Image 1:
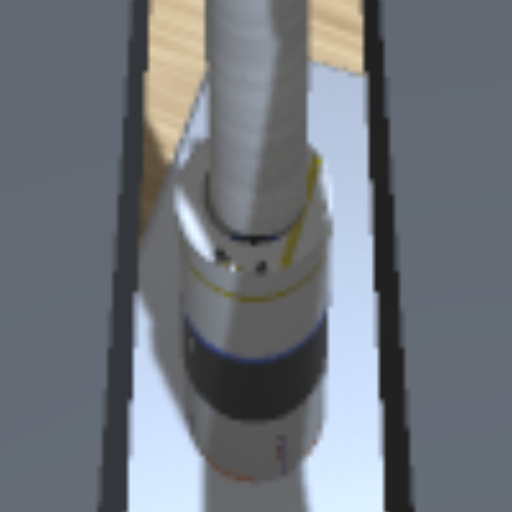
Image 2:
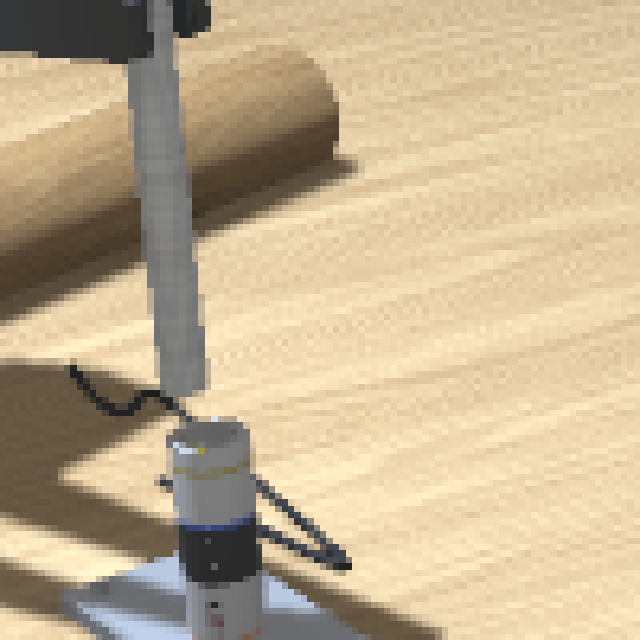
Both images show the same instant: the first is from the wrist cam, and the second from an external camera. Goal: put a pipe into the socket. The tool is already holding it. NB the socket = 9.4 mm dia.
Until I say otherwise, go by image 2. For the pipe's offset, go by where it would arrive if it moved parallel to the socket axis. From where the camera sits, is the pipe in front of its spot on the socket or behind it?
behind
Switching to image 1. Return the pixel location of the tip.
(258, 188)
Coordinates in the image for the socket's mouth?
(254, 192)
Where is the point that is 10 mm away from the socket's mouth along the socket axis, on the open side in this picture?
(254, 127)
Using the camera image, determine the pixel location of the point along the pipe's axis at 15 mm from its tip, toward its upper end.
(257, 83)
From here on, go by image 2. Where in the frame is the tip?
(184, 387)
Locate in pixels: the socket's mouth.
(208, 433)
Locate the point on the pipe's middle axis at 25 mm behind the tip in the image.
(170, 252)
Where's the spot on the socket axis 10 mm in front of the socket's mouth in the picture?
(202, 380)
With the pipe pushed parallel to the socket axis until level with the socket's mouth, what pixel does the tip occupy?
(188, 428)
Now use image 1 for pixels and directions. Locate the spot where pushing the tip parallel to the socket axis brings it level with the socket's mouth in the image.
(257, 238)
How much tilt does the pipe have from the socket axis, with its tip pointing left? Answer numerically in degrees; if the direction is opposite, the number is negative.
0
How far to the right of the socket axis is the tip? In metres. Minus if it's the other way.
0.0003
